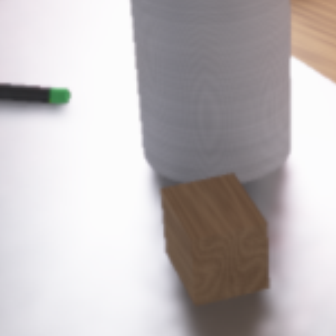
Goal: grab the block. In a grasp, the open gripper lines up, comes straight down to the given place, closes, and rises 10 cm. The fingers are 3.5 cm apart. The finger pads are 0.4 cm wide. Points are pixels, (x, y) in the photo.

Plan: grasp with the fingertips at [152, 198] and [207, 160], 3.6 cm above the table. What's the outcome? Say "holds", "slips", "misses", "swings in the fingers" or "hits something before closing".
misses
